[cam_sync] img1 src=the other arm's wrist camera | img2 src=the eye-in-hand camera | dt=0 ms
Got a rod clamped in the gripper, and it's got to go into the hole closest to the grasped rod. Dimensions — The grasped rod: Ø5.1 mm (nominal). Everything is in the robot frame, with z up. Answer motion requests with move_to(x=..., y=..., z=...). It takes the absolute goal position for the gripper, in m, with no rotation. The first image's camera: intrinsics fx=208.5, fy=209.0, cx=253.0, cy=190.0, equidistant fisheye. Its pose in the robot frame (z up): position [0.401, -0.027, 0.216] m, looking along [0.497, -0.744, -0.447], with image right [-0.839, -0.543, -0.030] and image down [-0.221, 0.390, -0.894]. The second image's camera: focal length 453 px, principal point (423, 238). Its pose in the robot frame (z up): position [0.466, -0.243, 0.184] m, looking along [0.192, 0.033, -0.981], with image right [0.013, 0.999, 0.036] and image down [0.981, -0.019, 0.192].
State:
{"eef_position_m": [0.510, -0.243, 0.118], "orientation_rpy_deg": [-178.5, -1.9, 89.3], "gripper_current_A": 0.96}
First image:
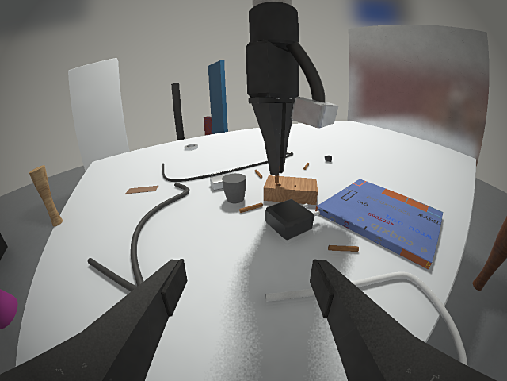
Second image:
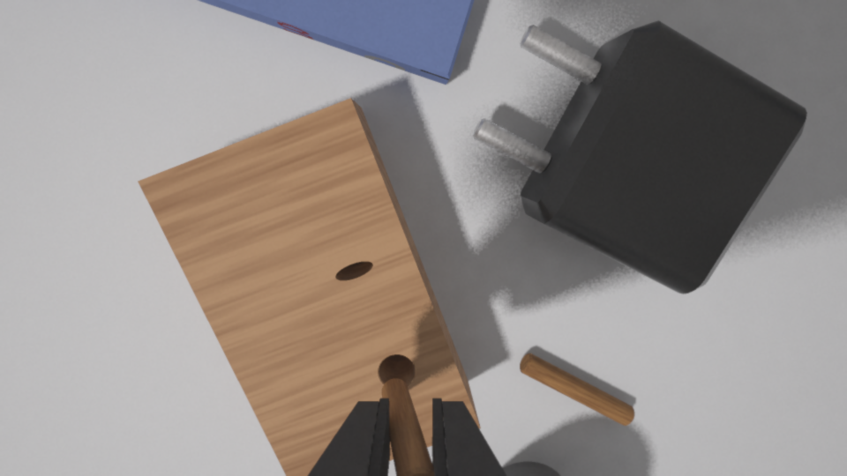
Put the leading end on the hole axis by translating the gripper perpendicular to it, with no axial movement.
move_to(x=0.507, y=-0.243, z=0.118)
